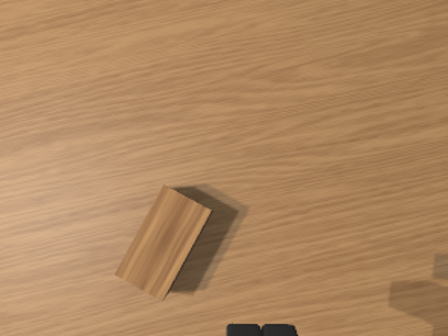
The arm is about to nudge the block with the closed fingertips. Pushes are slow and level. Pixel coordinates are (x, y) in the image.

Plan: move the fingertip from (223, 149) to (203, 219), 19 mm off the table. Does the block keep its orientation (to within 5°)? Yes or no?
No
